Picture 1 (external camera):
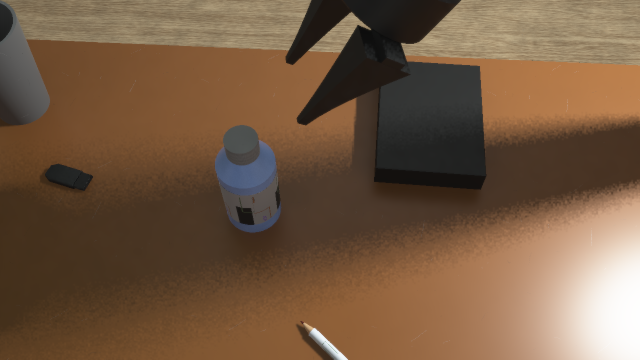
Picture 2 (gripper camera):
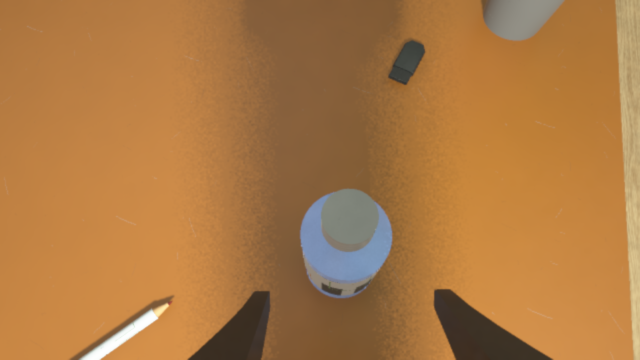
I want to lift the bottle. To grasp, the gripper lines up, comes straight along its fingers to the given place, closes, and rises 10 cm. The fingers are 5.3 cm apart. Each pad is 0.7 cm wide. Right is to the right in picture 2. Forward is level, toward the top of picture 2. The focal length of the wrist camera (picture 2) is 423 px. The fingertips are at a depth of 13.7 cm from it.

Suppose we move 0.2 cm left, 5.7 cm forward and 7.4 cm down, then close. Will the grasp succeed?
Yes.

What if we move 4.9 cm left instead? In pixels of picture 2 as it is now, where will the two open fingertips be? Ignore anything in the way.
(119, 299) and (283, 297)

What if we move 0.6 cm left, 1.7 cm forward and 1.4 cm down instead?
(260, 254) and (403, 253)

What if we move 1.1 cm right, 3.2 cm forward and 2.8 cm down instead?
(307, 227) and (435, 226)

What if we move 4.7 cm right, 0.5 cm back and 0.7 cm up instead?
(423, 314) and (598, 312)

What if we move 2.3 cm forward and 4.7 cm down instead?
(284, 258) and (402, 257)

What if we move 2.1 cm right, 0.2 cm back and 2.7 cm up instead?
(336, 296) and (539, 293)

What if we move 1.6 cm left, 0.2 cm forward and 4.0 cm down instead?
(243, 305) and (371, 303)

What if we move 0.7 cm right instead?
(290, 298) and (454, 297)
